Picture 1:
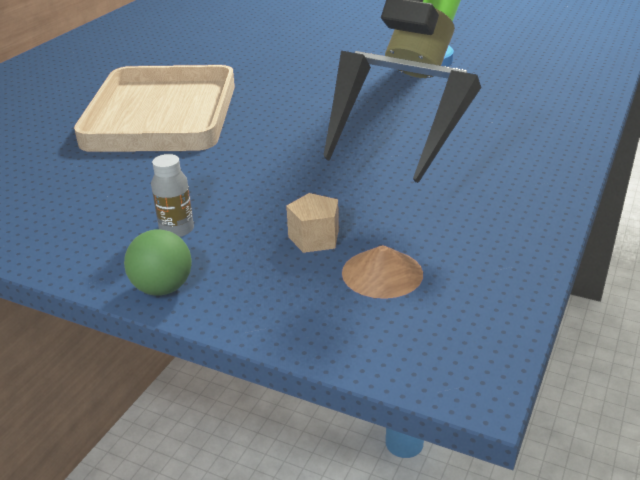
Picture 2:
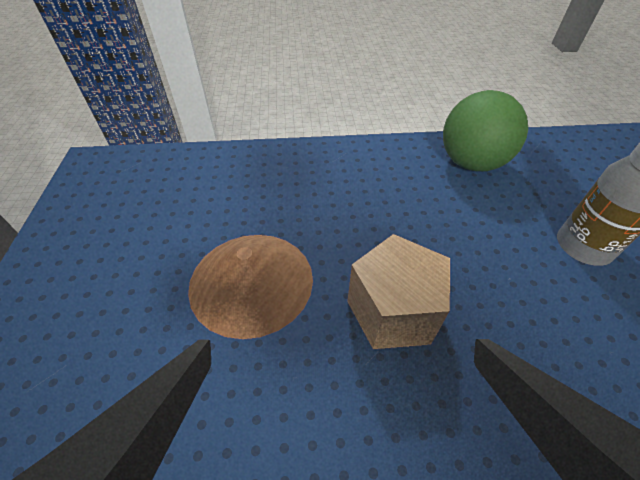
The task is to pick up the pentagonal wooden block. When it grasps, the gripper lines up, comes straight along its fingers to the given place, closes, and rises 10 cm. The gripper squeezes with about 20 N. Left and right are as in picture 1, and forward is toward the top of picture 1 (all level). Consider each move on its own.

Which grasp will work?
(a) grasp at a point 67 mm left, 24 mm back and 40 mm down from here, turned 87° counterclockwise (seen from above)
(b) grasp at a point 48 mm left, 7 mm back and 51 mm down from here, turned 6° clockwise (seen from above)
(a)

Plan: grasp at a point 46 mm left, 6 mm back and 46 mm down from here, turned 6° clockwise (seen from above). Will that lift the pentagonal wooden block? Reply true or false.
false

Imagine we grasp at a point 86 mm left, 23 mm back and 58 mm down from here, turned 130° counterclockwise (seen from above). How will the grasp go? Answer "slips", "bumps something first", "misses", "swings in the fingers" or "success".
bumps something first
